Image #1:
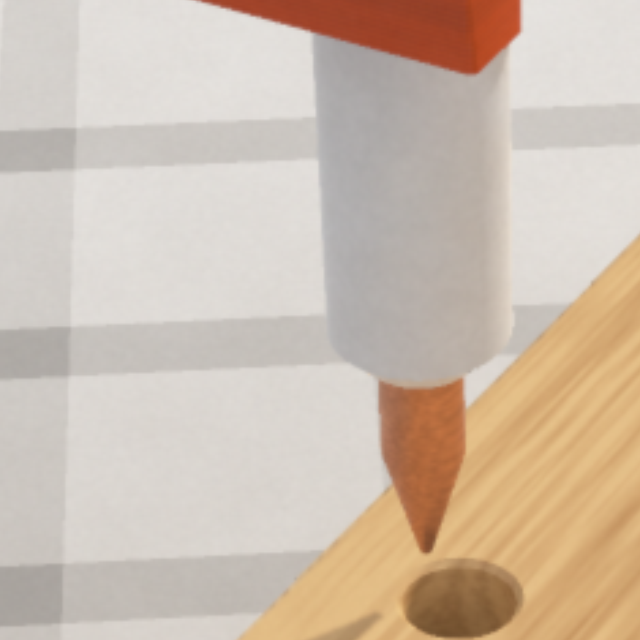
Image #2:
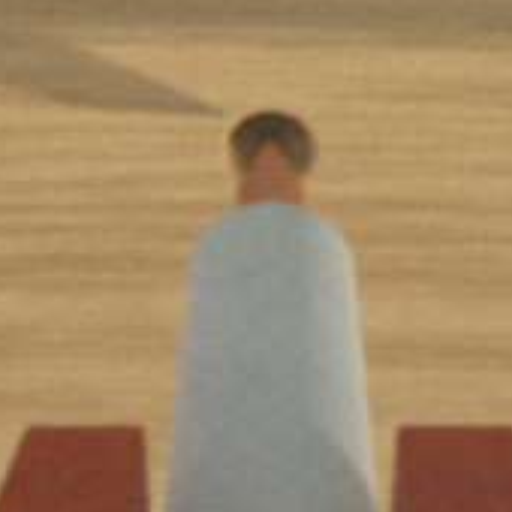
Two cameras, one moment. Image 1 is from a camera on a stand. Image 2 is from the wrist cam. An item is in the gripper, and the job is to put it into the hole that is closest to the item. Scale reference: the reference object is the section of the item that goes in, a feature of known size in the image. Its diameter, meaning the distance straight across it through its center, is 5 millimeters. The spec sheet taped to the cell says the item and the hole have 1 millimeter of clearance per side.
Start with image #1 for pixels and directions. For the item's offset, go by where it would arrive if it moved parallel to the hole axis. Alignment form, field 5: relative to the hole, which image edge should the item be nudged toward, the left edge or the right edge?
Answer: Right edge
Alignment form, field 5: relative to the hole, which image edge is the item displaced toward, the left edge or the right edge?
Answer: Left edge
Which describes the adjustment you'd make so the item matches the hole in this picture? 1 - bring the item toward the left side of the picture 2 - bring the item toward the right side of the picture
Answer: 2
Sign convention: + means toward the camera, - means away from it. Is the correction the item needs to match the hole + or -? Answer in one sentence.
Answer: The correction is +.
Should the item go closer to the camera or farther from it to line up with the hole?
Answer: Closer
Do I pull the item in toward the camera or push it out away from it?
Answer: Pull it in toward the camera, 1.2 mm.
